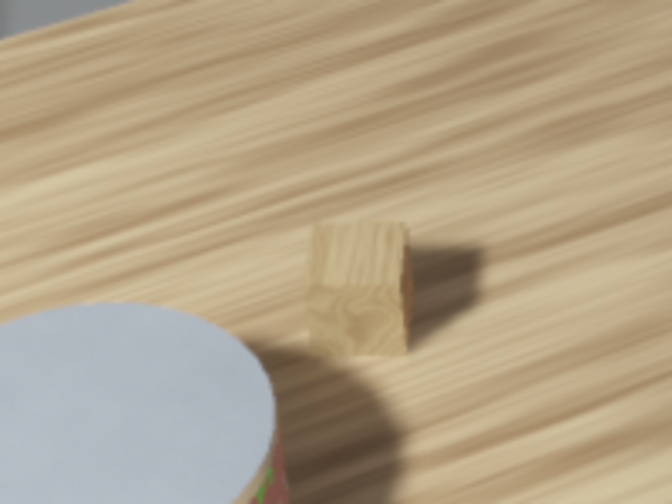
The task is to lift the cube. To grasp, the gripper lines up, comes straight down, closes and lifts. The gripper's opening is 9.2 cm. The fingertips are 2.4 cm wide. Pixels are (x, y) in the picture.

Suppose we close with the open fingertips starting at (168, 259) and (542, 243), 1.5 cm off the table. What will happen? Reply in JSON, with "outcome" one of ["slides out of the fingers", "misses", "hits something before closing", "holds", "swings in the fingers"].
{"outcome": "holds"}
